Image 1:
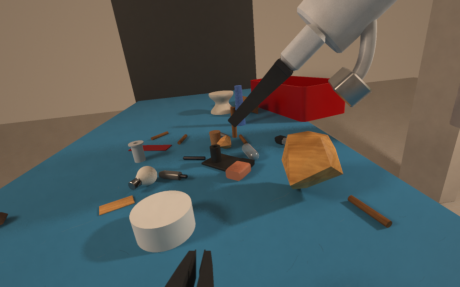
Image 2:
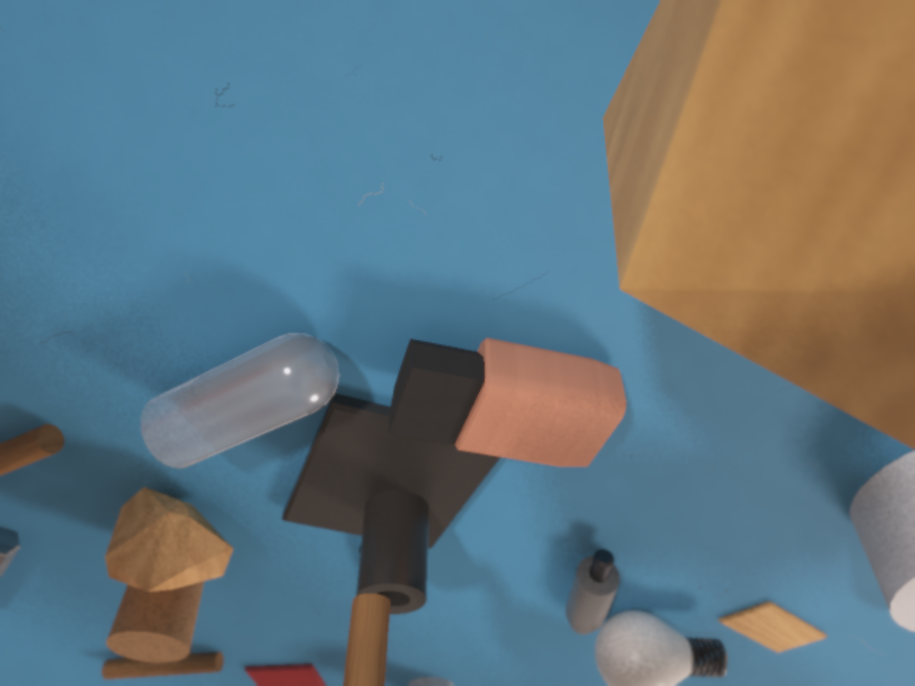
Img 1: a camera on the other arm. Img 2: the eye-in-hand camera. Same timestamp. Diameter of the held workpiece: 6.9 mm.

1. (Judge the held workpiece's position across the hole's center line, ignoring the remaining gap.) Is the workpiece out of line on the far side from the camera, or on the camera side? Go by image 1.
On the camera side, 11.3 mm.
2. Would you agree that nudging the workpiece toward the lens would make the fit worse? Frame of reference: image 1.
Yes
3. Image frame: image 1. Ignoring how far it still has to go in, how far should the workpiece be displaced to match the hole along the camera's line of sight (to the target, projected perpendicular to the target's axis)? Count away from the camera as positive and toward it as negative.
+11.3 mm
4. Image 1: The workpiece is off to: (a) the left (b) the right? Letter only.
b
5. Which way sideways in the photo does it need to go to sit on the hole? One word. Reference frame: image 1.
left
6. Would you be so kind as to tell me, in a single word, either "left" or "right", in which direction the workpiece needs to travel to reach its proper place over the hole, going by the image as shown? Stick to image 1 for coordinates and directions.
left
